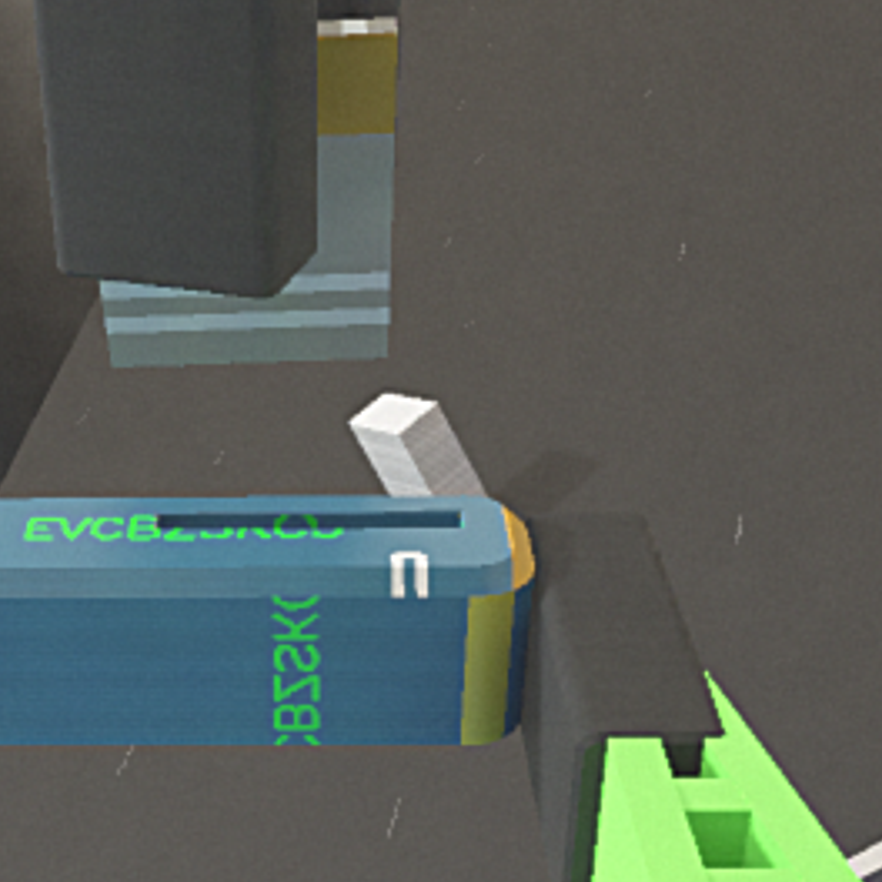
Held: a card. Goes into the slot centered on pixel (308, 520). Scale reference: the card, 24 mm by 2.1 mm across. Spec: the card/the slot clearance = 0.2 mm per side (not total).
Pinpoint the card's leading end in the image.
(249, 355)

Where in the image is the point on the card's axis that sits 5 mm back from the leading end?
(246, 312)

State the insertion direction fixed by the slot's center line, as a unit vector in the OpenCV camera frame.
[0.03, 0.83, 0.56]

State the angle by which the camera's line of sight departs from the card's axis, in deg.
46

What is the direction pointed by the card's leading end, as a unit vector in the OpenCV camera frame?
[0.05, 0.60, 0.80]

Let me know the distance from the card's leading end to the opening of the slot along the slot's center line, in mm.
5.9

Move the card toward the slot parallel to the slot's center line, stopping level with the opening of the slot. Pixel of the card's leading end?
(250, 416)

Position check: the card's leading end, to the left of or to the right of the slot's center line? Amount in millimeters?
4.8 mm left

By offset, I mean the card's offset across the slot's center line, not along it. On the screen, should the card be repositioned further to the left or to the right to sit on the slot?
It should be repositioned further to the right.

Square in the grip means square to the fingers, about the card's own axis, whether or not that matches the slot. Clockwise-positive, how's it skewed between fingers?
-21°

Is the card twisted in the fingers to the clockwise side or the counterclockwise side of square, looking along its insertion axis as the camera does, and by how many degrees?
the counterclockwise side, 21 degrees

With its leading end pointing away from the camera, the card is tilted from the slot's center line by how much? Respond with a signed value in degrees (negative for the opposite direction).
19

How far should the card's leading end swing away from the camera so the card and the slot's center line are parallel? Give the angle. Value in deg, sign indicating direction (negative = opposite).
-19

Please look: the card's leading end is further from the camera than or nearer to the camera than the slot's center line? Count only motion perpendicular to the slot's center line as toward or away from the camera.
Further

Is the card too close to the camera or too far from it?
Too far
